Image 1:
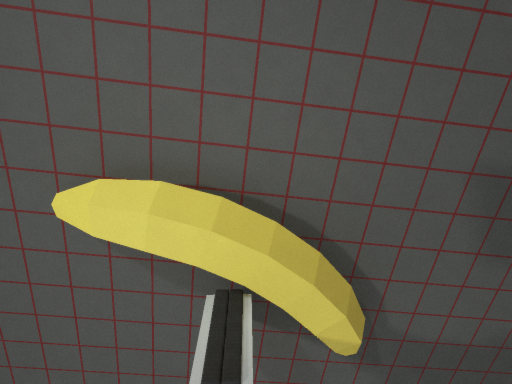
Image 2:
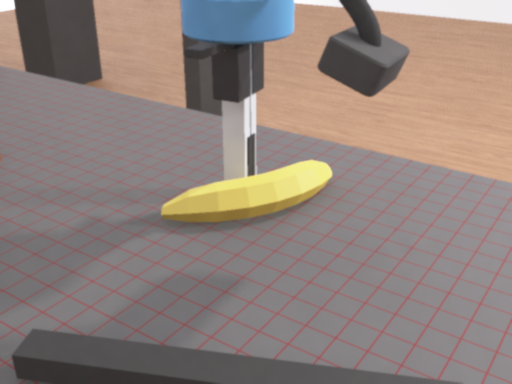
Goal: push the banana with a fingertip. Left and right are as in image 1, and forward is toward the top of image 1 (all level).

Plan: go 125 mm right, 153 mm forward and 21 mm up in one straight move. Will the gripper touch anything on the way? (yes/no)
yes
